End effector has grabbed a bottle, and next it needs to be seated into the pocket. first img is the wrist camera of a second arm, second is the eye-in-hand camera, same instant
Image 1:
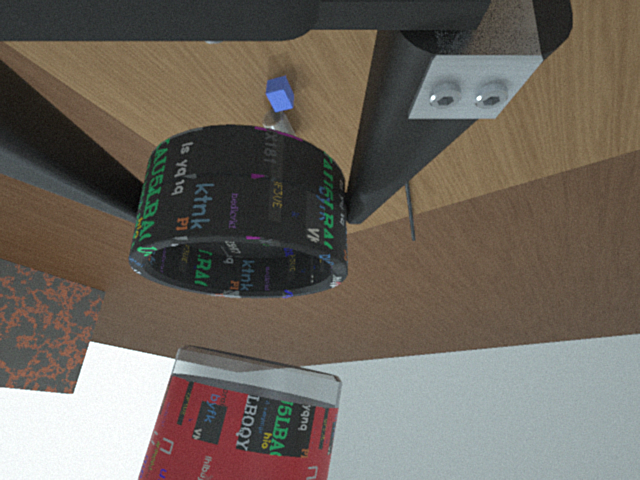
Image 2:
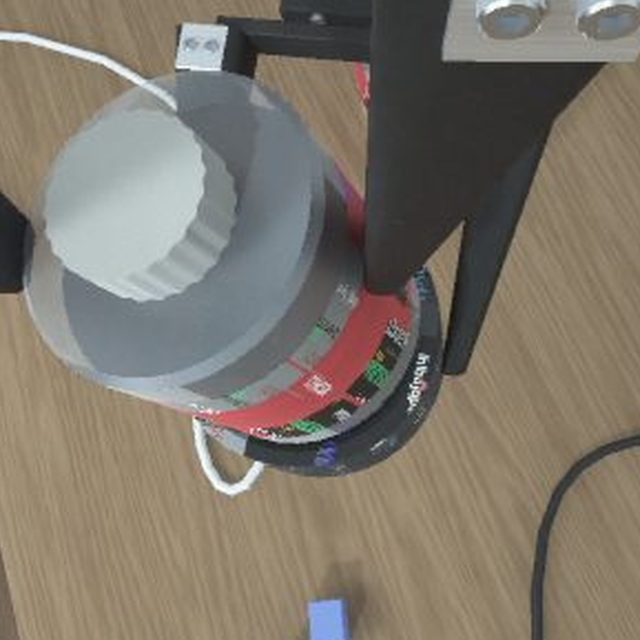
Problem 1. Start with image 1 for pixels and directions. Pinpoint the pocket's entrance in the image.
(243, 275)
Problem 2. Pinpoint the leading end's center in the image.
(263, 361)
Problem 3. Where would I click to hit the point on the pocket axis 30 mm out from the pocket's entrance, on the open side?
(237, 350)
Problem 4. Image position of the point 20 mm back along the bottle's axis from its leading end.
(250, 415)
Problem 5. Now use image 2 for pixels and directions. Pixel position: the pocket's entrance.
(301, 326)
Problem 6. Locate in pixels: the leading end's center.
(304, 323)
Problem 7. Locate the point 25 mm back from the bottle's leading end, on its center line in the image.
(265, 295)
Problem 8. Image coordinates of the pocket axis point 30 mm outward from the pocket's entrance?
(279, 299)
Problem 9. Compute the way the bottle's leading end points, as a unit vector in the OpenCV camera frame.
[0.32, 0.26, 0.91]
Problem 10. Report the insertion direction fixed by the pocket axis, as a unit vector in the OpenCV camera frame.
[0.14, 0.24, 0.96]
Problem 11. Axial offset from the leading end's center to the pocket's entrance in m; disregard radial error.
0.034 m
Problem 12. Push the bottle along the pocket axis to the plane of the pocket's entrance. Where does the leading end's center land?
(325, 351)
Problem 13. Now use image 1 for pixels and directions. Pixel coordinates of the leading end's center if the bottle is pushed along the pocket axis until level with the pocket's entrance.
(267, 279)
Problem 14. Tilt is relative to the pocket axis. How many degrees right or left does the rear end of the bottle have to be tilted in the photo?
10.6° right.
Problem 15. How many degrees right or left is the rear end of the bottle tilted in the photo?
10.6° left.
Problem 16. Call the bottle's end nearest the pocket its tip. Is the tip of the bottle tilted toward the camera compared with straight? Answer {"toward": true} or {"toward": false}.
{"toward": true}
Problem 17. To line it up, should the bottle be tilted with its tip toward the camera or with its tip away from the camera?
Tilt it 2.6° with its tip away from the camera.
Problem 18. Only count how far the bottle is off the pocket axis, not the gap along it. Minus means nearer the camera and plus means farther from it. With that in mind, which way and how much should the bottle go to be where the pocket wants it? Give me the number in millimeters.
-5 mm
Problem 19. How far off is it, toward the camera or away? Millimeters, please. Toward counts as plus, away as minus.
-5 mm
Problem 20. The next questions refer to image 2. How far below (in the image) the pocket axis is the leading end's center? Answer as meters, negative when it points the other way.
0.008
